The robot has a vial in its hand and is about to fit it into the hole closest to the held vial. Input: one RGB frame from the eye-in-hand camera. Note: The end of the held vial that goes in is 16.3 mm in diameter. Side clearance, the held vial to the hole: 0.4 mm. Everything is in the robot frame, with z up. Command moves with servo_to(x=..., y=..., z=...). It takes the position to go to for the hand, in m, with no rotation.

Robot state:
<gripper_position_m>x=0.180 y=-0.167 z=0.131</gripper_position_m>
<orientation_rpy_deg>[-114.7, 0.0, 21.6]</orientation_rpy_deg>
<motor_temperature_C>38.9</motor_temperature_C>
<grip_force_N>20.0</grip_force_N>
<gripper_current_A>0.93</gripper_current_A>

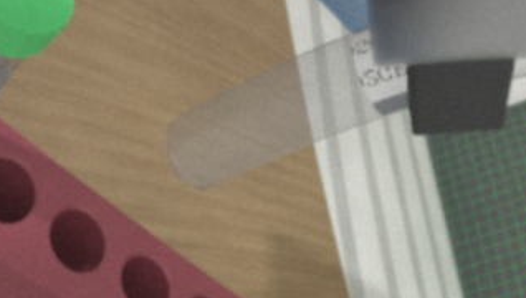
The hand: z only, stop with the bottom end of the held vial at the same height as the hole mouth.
servo_to(x=0.180, y=-0.167, z=0.089)
